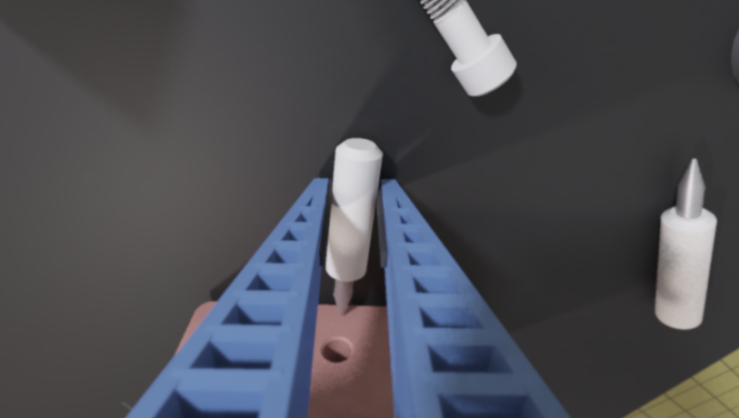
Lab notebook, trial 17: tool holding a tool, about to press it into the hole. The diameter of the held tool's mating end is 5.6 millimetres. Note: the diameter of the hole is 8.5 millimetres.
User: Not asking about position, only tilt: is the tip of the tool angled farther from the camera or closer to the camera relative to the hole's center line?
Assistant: Closer

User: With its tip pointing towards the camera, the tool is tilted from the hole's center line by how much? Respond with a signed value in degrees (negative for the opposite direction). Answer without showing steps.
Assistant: 1.8

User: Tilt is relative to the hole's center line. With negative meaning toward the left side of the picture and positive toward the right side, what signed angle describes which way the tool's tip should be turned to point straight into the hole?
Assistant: +5.0°

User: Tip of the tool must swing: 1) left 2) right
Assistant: 2

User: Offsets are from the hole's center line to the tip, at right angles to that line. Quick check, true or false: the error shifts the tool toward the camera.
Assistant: False

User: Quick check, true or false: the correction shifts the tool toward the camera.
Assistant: True

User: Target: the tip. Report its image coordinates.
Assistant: (340, 314)

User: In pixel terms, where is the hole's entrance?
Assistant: (337, 349)

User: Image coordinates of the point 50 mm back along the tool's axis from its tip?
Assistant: (356, 177)

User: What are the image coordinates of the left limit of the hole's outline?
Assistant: (323, 349)

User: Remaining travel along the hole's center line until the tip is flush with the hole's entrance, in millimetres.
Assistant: 1.6 mm

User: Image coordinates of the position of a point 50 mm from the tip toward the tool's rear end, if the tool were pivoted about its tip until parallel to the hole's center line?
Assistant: (340, 179)

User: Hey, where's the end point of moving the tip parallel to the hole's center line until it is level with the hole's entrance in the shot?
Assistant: (340, 318)

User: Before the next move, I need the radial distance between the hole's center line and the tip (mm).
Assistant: 12.4 mm
